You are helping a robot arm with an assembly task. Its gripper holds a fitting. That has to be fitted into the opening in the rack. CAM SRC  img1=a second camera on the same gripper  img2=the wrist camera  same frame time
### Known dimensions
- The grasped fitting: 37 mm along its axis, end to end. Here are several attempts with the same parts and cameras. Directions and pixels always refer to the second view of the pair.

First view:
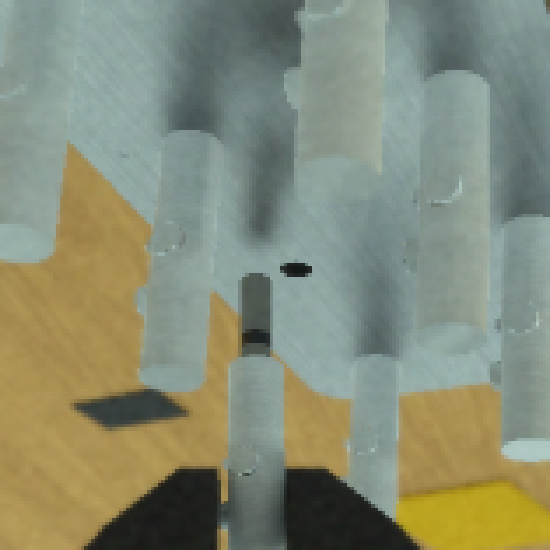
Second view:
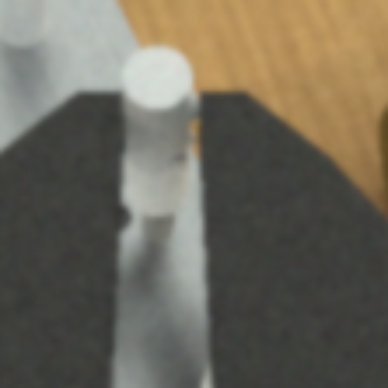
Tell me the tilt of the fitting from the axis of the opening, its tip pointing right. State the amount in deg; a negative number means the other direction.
3
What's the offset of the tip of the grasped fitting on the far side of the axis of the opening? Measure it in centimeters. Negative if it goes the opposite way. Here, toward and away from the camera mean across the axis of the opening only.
-0.17
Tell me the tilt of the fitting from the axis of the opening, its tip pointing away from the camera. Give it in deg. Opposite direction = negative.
1
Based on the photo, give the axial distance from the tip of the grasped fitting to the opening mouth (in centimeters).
0.29 cm

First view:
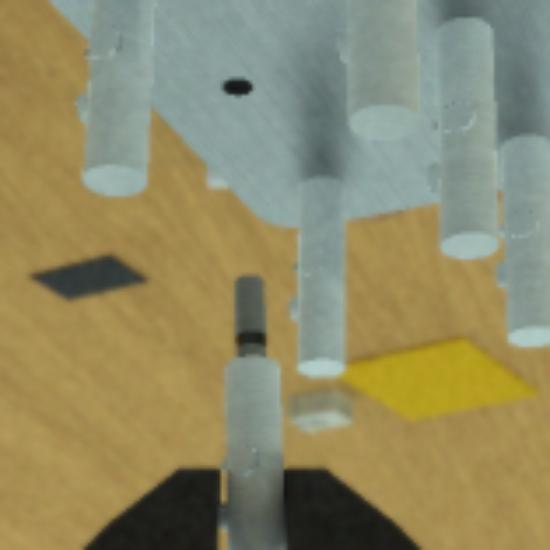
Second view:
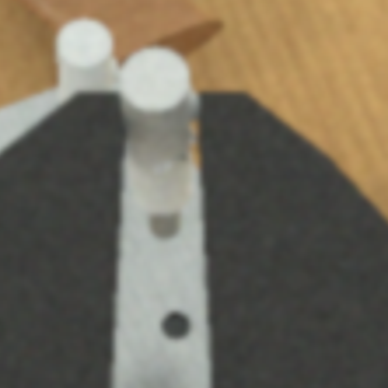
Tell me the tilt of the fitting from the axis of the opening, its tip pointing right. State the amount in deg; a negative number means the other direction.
2
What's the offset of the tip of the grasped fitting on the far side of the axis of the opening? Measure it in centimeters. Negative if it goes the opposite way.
0.19
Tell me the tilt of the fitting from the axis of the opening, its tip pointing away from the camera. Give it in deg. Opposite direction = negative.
5
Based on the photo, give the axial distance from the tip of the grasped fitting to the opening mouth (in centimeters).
2.43 cm
